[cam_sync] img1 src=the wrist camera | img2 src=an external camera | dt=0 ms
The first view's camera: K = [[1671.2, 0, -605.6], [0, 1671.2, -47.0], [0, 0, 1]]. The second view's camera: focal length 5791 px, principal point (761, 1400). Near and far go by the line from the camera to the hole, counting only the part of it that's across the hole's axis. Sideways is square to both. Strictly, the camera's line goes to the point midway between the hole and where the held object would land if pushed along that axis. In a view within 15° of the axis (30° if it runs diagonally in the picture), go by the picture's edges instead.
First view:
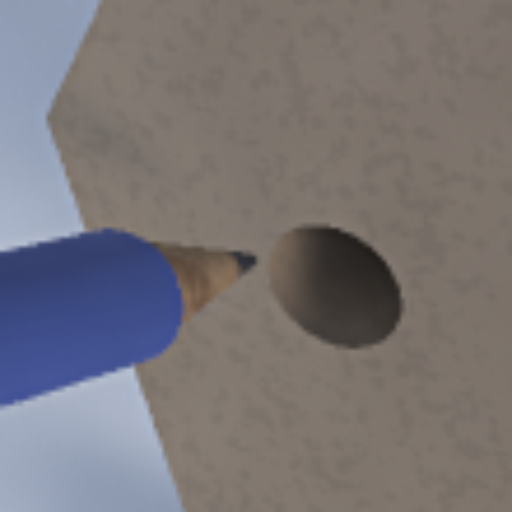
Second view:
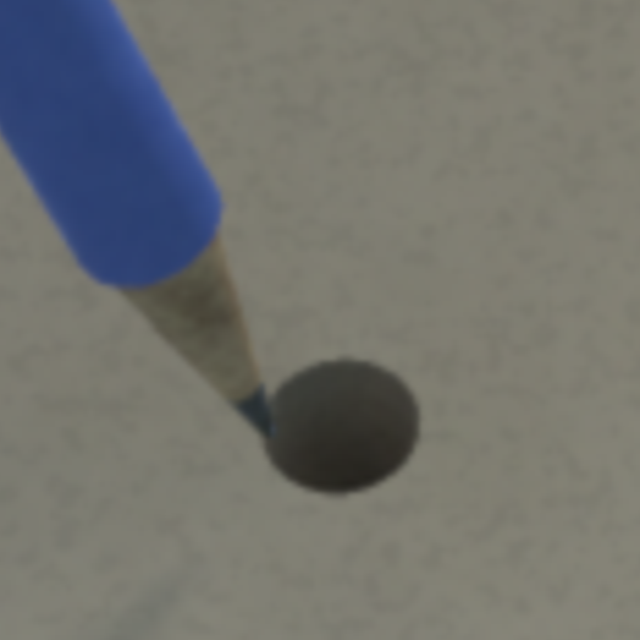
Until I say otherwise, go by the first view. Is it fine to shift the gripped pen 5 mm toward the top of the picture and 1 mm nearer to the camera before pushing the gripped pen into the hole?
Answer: No. That move goes the wrong way. Swing the gripped pen's tail end 8° toward the bottom of the picture and 12° further from the camera, pivoting on its leading end. Shift the gripped pen 5 mm toward the bottom of the picture and 1 mm nearer to the camera. Then push it straight in.
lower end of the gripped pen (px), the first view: (251, 259)
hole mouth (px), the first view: (332, 286)
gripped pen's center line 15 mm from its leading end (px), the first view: (150, 287)
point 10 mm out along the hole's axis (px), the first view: (264, 338)
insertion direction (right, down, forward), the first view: [0.80, -0.26, 0.54]
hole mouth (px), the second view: (340, 426)
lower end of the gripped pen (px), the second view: (268, 432)
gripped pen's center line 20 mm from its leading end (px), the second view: (144, 219)
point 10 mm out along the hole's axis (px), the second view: (320, 334)
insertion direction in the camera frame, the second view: [0.06, 0.40, 0.92]
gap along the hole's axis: 4 mm
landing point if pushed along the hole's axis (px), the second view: (277, 469)
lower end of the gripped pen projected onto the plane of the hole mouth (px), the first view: (279, 240)

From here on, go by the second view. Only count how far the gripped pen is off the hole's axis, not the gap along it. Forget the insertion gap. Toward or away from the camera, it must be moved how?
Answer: Away from the camera

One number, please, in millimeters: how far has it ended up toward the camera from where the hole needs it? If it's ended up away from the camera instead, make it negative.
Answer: +2 mm
